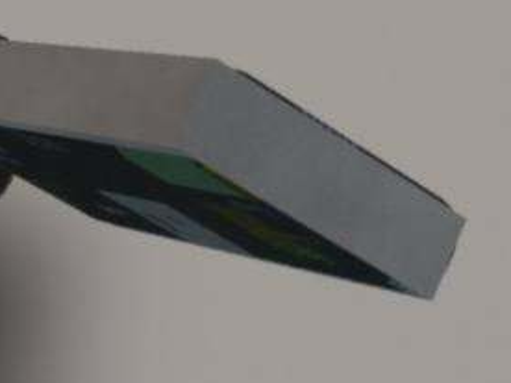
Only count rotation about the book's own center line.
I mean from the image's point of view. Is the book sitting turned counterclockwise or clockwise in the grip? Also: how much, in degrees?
Clockwise, 18.8 degrees
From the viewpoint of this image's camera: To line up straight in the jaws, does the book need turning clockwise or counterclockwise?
Counterclockwise
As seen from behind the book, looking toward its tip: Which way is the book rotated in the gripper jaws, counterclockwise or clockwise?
Counterclockwise
